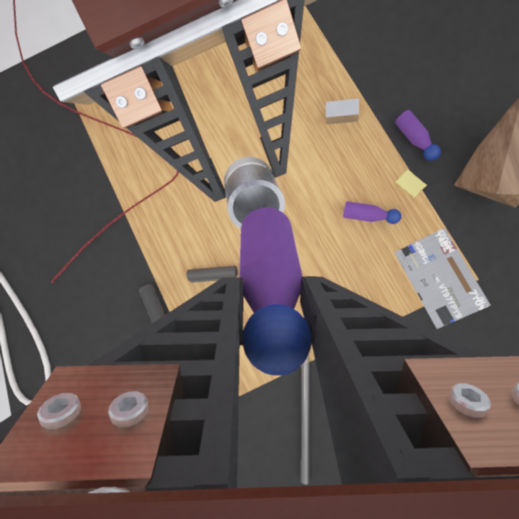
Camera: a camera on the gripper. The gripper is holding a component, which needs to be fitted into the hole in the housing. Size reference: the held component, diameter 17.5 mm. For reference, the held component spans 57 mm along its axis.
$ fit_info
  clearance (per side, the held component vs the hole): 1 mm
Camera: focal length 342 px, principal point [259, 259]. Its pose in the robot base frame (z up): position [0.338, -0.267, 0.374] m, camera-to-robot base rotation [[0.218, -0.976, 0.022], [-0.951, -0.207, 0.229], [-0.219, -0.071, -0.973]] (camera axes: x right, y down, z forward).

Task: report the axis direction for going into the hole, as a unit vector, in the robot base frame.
[0.55, 0.43, -0.72]
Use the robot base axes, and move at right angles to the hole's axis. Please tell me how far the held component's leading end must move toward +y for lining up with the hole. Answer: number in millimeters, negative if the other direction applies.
-0.1
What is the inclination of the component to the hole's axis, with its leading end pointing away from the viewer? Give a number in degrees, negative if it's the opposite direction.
2
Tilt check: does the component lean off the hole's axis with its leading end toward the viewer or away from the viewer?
Away
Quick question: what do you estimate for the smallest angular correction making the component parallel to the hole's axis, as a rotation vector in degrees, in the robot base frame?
[5, 0, 4]
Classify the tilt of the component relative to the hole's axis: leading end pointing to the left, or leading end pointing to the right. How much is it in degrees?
Right, 6 degrees
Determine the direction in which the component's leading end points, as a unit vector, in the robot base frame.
[0.57, 0.34, -0.75]
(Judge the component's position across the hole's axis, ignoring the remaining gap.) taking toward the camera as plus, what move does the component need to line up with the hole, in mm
-3.9 mm
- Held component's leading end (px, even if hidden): [266, 229]
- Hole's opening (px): [256, 207]
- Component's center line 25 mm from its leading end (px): [270, 274]
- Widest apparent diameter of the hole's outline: 47 px
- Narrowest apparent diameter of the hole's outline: 42 px
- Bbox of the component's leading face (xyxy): [242, 208, 290, 249]
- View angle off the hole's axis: 27 degrees
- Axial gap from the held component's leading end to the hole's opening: 25.6 mm
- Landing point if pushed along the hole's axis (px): [256, 198]
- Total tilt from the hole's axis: 6 degrees
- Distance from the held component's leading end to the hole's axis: 4.1 mm
